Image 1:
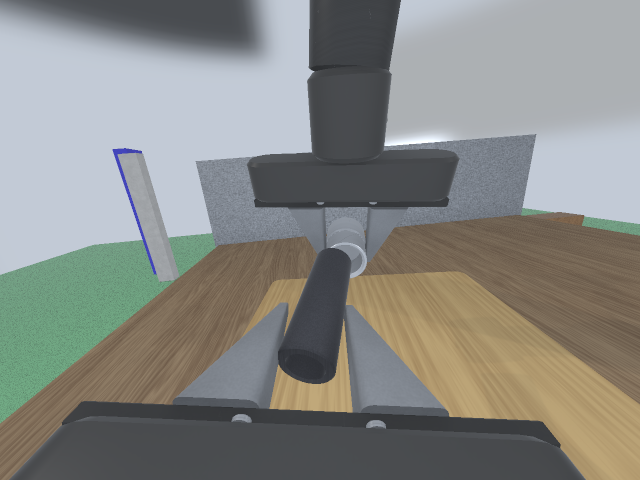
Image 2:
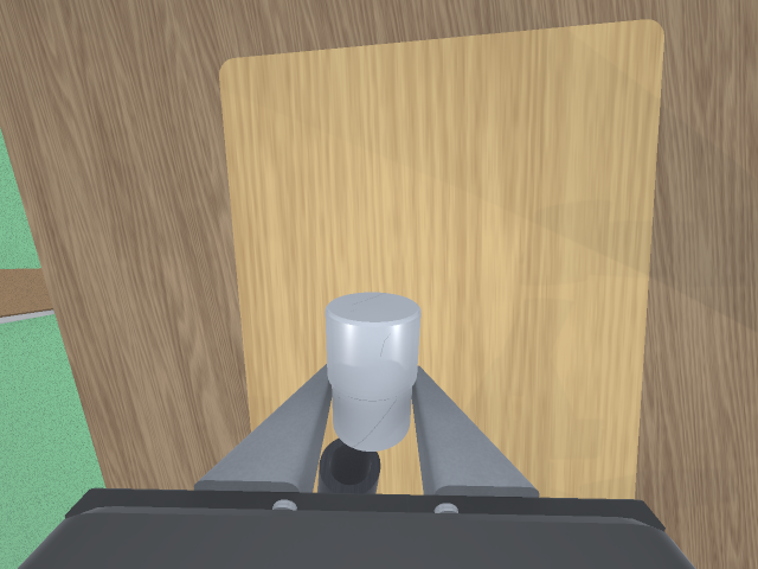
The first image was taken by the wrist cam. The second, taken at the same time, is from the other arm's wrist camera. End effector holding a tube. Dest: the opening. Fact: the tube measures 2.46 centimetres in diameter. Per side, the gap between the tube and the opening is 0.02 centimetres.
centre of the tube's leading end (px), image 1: x=333, y=263
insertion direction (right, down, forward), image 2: [0.02, -0.97, -0.25]
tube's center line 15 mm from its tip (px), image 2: x=347, y=488
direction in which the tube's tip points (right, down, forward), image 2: [0.13, -0.94, -0.31]

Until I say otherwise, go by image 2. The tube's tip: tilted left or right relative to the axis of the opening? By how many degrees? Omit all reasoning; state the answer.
right, 5.8°

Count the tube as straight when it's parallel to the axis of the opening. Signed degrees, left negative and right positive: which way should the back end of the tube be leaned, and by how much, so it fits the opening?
+5.8°
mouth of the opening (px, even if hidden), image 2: x=371, y=418
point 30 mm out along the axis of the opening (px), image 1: x=345, y=287
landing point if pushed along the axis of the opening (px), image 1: x=334, y=252
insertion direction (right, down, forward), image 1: [0.11, -0.44, 0.89]
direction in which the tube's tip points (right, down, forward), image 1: [0.21, -0.49, 0.84]
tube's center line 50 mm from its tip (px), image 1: x=316, y=324

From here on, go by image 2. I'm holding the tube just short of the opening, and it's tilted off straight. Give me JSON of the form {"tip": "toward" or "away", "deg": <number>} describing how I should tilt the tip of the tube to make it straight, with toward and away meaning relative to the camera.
{"tip": "away", "deg": 4.2}
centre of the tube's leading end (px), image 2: x=350, y=462

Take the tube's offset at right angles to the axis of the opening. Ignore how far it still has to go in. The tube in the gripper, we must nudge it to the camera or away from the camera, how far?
Away from the camera, 7 mm.

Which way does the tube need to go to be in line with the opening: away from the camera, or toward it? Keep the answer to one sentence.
It needs to go away from the camera.
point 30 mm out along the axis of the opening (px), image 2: x=370, y=474
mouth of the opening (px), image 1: x=345, y=261
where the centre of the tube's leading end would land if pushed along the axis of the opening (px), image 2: x=350, y=432

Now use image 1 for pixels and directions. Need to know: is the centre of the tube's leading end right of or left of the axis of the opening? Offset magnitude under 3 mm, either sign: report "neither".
left

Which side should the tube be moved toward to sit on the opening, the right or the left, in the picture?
right
